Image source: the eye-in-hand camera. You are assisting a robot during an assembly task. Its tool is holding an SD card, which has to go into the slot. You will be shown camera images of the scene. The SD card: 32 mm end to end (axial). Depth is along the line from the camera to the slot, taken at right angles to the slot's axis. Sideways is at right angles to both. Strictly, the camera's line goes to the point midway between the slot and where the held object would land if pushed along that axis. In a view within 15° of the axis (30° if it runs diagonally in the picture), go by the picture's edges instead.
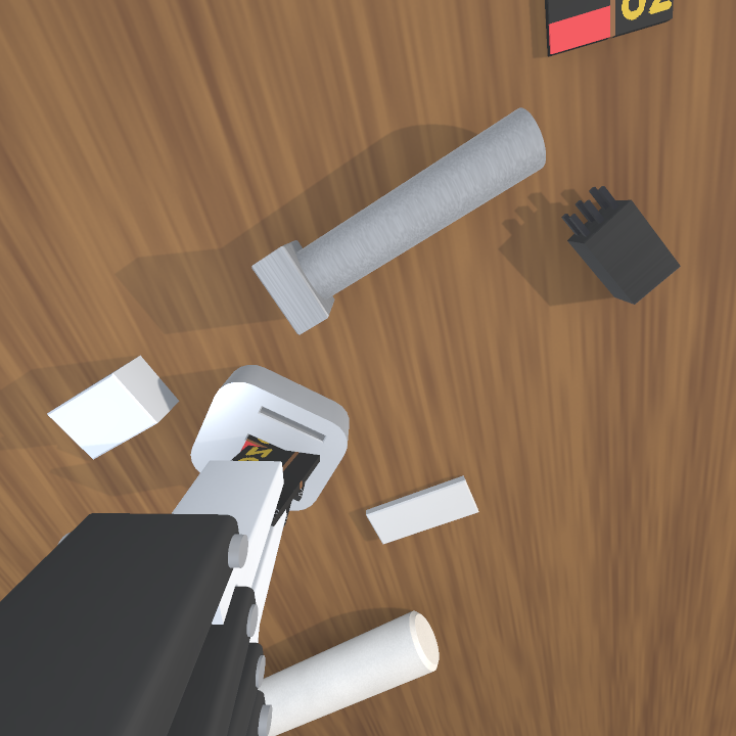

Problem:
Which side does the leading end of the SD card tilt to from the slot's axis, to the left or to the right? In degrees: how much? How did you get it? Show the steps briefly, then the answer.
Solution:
Leading end at [283, 452]
10 mm back along its center line: [269, 468]
If it were straight, that would be at [276, 472]
The difference has a component of 8.7 px to the left
At about 3.51 px/mm, that's 8.7 / 3.51 = 2.5 mm
Its tail end leans asin(2.5 / 10) = 14° that way, so its leading end points to the right
=> 14° right
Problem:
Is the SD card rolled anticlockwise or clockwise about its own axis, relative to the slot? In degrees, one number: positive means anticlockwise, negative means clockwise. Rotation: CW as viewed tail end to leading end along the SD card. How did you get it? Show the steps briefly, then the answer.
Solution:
Across its leading end, its midline runs from [248, 447] to [320, 457]
Matched to the slot, that would run from [251, 432] to [316, 473]
So it's rolled about 28° anticlockwise
=> 28
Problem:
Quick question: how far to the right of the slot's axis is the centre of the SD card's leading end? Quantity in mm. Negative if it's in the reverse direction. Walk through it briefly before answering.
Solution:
Leading end at [283, 452], slot at [293, 424]
Gap along the axis ≈ 17.2 mm
Pushed straight in, it lands at [293, 425]
Its miss has a component of 0.4 px to the right
Scale that way ≈ 2.88 px/mm
Offset = 0.4 / 2.88 = 0.1 mm
=> 0.1
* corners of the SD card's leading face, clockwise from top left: [248, 444], [320, 454], [320, 460], [248, 450]
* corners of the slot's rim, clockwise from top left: [262, 407], [325, 436], [322, 441], [259, 412]
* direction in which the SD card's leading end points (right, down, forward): [0.22, -0.29, 0.93]
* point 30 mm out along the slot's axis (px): [274, 478]
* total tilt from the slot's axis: 14°
